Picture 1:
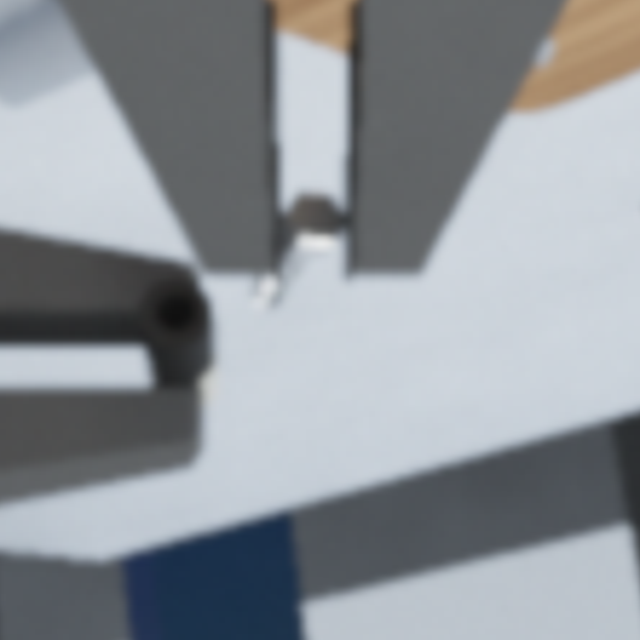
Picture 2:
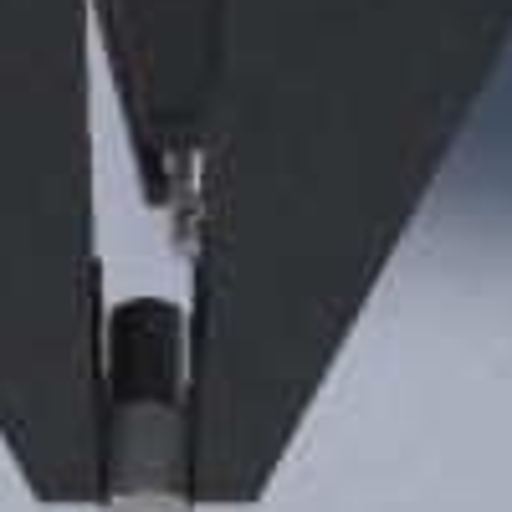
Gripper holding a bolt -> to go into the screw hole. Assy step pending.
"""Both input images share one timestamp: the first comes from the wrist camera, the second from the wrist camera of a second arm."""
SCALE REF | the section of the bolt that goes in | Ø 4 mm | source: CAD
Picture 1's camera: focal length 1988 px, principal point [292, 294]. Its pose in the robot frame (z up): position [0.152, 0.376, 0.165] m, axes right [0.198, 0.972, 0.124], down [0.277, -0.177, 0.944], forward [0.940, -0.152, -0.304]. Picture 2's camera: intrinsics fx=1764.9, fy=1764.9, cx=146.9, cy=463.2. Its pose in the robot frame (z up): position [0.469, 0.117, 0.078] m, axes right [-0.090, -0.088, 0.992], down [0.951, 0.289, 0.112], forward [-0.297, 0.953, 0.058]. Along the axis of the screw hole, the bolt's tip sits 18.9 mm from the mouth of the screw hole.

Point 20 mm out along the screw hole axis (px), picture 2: [147, 192]
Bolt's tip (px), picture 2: [186, 250]
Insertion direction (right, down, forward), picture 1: [-0.01, 0.37, 0.93]
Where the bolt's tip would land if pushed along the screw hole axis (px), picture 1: [266, 351]
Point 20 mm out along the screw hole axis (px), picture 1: [168, 250]

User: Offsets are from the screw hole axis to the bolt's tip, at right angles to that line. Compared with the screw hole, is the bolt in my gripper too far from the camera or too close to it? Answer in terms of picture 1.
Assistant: It's too close to the camera.

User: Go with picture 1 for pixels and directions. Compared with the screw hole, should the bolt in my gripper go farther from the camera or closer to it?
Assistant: It should go farther from the camera.
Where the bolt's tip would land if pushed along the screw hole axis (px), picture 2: [188, 367]
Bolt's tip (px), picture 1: [266, 295]
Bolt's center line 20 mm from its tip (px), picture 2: [185, 160]
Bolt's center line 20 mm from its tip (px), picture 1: [308, 228]
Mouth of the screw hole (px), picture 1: [176, 312]

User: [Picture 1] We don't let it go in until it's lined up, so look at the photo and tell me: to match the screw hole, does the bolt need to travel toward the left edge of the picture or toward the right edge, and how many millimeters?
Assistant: Toward the left edge, 11 mm
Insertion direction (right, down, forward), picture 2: [0.00, 0.87, -0.49]

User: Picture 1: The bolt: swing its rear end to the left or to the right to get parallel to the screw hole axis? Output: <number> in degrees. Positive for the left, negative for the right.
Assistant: 13

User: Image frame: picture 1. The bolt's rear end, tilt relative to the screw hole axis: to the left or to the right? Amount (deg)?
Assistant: Right, 13°
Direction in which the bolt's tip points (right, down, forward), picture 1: [-0.24, 0.36, 0.90]
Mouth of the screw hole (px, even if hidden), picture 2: [147, 319]
